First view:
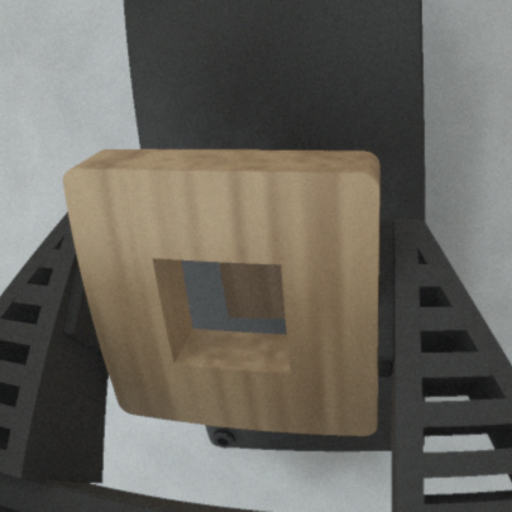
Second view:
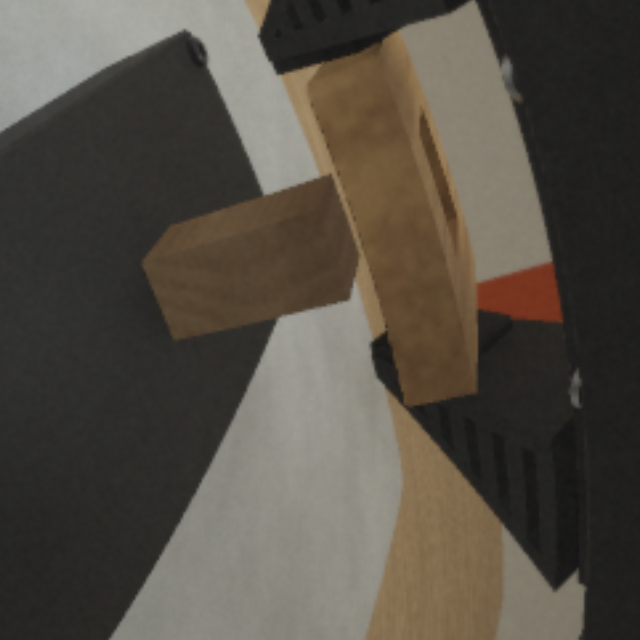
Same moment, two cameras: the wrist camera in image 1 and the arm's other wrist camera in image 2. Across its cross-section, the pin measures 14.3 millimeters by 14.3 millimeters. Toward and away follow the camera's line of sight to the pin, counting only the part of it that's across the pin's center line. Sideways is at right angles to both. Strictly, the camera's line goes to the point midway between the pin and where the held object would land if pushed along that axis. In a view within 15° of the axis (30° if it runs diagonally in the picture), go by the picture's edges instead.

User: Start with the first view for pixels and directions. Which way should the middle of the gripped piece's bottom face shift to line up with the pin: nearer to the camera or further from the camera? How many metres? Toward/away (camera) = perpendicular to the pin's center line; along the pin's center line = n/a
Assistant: further, 0.0025 m
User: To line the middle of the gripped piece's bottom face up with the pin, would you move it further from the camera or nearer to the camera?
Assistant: further
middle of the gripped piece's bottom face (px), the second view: (380, 200)
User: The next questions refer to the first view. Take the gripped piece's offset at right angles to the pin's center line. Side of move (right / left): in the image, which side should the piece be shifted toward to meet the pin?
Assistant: Right
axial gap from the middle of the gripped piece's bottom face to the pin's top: 0.0068 m
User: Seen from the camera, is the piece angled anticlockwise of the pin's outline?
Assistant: No
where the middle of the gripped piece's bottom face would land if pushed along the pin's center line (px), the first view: (248, 264)
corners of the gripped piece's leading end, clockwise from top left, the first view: (94, 148), (380, 150), (377, 395), (141, 378)
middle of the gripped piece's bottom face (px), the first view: (238, 284)
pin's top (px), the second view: (341, 234)
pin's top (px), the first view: (261, 284)
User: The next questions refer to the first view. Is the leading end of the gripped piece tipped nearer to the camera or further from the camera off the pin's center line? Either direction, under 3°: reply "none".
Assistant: none
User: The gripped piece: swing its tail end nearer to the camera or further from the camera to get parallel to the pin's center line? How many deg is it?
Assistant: 0°
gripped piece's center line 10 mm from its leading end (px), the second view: (439, 180)
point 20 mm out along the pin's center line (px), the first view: (234, 353)
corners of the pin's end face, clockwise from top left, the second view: (331, 173), (360, 256), (349, 300), (319, 208)
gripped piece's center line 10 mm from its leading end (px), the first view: (222, 318)
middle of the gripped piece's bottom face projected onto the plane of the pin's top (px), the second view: (340, 212)
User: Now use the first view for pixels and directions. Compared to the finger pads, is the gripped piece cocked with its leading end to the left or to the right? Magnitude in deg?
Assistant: 0°
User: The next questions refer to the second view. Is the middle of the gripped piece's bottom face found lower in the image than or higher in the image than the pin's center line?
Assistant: higher
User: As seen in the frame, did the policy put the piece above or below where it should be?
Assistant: Above
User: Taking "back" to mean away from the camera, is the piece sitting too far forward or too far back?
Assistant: too far back
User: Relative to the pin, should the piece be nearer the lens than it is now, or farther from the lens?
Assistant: Nearer
